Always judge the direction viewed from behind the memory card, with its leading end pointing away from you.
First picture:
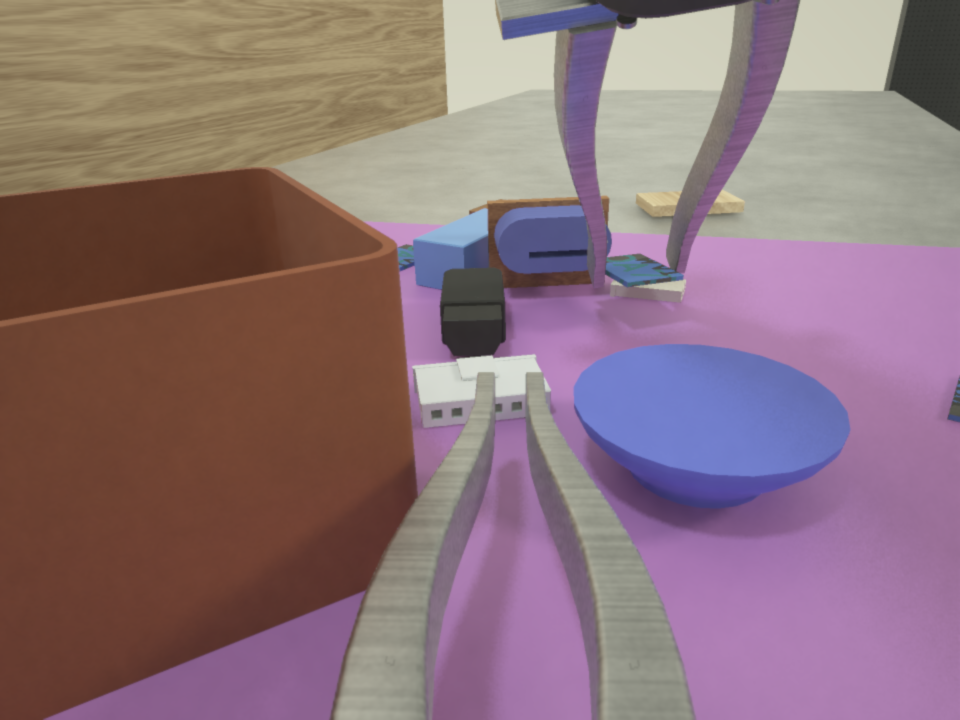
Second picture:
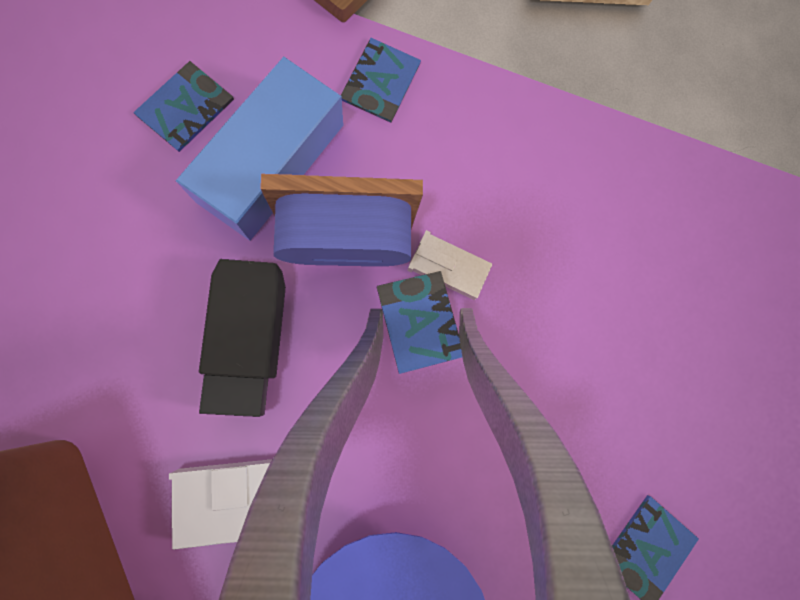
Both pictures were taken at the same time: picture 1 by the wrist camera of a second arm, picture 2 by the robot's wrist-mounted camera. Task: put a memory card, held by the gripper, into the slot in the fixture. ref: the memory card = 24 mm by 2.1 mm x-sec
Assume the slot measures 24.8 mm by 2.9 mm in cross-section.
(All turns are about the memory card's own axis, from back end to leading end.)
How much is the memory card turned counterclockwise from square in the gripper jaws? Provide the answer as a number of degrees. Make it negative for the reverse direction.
-8

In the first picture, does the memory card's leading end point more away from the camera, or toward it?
away

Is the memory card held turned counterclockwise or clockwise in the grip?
clockwise
